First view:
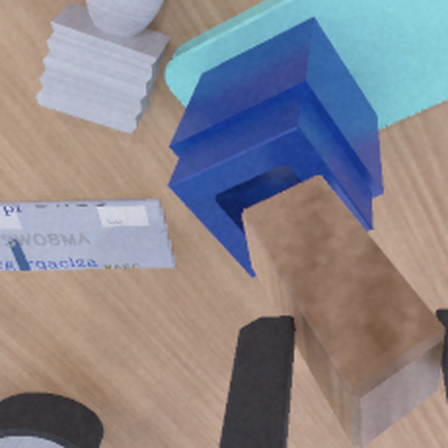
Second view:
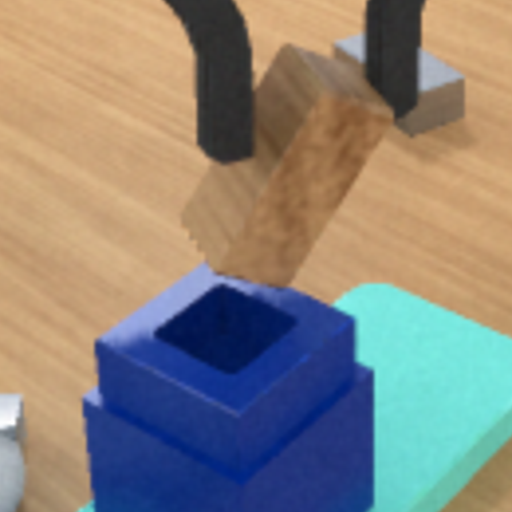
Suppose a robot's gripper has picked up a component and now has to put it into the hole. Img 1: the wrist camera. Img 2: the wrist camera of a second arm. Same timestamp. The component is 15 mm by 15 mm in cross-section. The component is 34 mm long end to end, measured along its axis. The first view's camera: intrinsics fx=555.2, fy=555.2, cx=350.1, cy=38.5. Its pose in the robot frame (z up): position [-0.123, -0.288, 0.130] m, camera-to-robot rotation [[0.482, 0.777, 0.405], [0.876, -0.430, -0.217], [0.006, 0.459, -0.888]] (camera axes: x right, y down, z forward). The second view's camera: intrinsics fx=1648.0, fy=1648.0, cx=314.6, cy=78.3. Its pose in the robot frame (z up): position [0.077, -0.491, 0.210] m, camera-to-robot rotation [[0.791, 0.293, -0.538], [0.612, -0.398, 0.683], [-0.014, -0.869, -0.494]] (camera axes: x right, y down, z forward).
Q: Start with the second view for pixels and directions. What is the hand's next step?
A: Swing the component's back end 31 degrees left and 8 degrees closer to the camera, pivoting on its tip. Roll it 26 degrees counterclockwise, as seen from its back end. Move the component 1.2 mm left and 7.0 mm closer to the camera. Then guide it straight in.
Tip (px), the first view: (284, 218)
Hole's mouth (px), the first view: (272, 209)
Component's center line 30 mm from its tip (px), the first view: (383, 364)
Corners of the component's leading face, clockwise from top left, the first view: (244, 209), (314, 175), (318, 226), (254, 260)
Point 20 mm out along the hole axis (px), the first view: (258, 299)
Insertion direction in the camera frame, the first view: [-0.01, -0.46, 0.89]
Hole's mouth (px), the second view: (226, 327)
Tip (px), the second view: (230, 256)
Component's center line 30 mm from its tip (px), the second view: (326, 100)
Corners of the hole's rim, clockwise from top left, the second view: (148, 334), (220, 281), (303, 320), (232, 377)
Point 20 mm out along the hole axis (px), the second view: (221, 221)
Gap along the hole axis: 8.5 mm
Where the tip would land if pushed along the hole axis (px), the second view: (232, 299)
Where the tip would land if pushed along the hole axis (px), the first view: (288, 184)
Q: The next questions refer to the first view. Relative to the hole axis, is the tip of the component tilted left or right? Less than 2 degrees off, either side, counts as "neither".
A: Left
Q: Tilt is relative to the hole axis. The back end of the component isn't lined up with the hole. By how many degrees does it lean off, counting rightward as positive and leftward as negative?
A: +32°
